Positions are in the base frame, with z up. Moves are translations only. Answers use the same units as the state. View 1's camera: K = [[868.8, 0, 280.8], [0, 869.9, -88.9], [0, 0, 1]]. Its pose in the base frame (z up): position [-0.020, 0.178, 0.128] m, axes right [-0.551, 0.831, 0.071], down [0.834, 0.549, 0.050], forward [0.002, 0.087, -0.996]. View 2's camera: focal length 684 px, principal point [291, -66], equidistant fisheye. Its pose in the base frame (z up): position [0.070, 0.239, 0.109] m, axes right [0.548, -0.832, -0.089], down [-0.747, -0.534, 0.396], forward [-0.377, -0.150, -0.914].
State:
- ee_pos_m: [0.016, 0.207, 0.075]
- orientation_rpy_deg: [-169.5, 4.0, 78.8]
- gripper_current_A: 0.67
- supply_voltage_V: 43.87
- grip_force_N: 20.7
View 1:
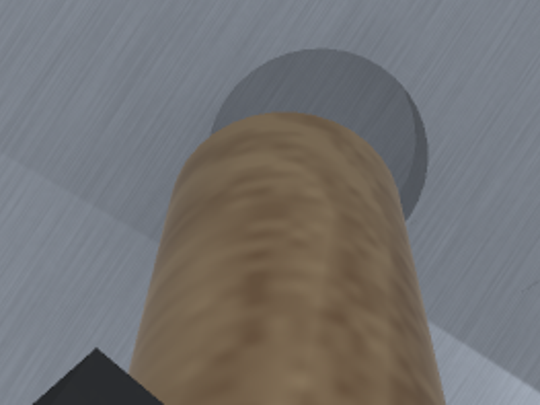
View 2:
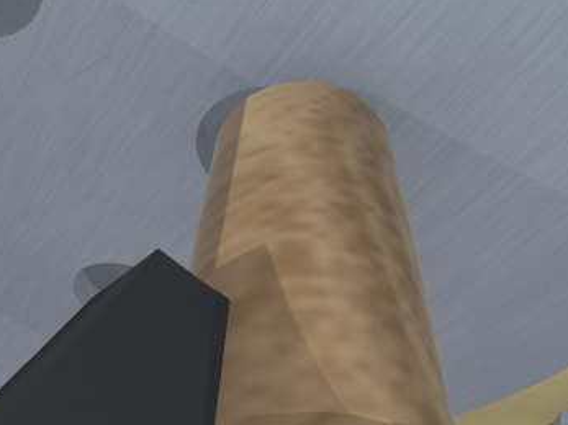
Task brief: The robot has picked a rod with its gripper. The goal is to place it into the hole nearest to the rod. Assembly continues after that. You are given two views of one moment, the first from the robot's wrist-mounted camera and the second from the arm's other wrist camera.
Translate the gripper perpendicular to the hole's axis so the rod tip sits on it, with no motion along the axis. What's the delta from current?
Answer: [-0.006, 0.001, 0.000]
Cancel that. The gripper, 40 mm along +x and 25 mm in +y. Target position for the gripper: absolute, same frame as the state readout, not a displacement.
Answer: [0.056, 0.232, 0.075]
